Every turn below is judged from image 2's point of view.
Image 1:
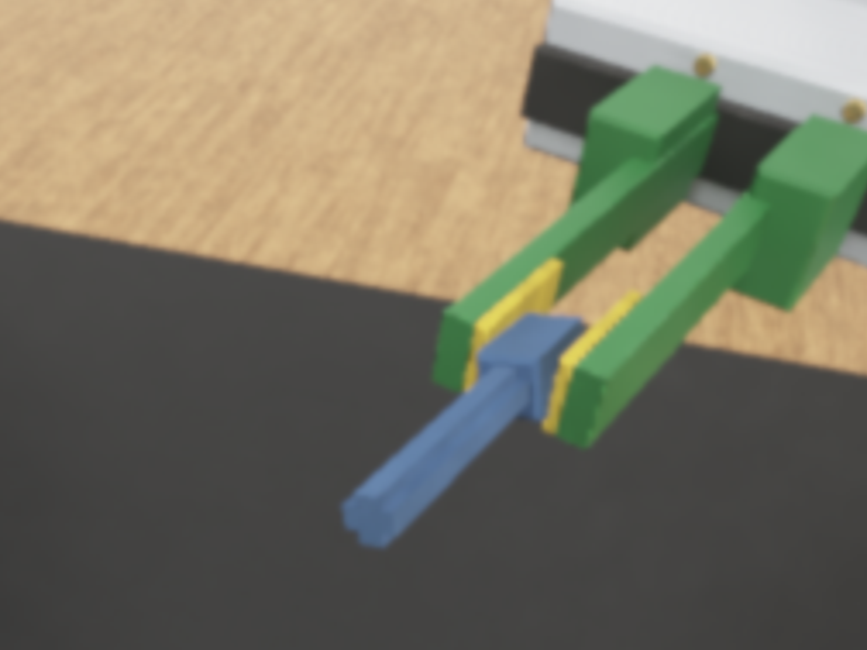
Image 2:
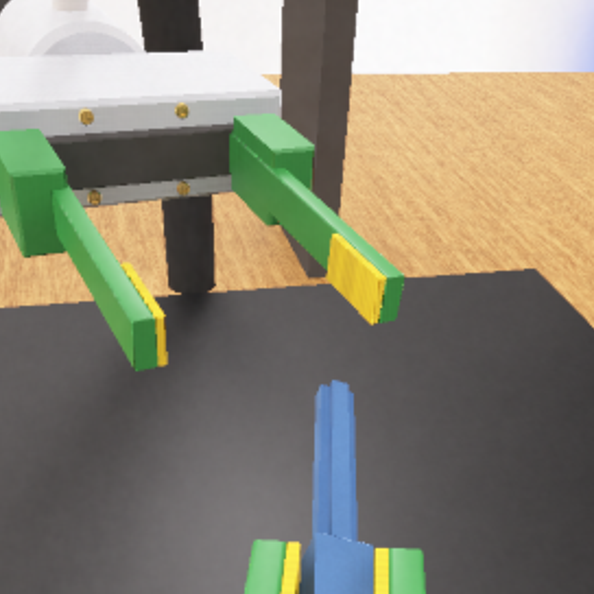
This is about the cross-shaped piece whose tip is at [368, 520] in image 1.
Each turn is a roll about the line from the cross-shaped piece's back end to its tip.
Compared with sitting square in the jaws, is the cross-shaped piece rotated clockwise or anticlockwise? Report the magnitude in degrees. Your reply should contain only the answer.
clockwise, 18°
